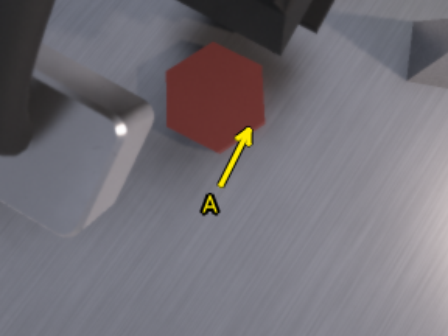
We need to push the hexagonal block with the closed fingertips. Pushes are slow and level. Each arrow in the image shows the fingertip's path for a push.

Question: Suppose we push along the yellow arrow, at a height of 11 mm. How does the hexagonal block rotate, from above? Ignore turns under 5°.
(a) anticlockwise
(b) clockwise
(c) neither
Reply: a

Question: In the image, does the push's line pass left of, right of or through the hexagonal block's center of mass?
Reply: Right of it

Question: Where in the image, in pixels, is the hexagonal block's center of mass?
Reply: [216, 98]

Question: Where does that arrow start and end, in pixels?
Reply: From [220, 185] to [248, 130]
